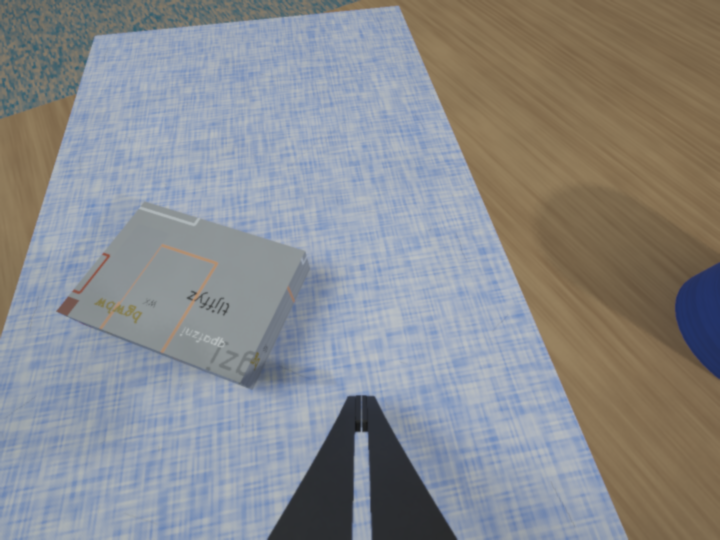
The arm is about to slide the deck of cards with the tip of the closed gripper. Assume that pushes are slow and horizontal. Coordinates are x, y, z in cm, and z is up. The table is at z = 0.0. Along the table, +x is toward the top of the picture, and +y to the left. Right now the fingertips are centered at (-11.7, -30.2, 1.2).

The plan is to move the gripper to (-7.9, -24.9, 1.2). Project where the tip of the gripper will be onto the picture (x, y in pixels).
(241, 308)

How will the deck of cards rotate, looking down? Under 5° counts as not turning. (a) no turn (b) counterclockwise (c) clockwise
a
